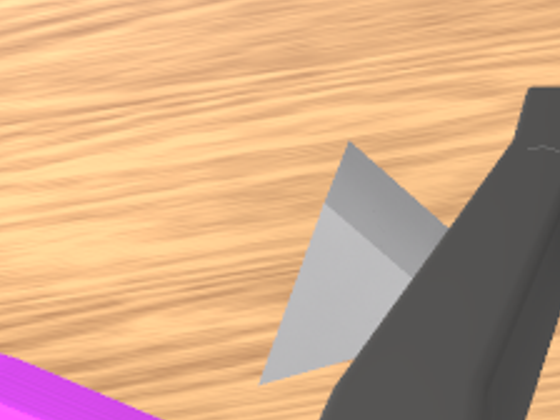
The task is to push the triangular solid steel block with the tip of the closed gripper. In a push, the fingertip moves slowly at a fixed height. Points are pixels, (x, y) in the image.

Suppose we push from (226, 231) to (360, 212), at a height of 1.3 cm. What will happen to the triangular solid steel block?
It slides, and turns clockwise by about 40° (seen from above).
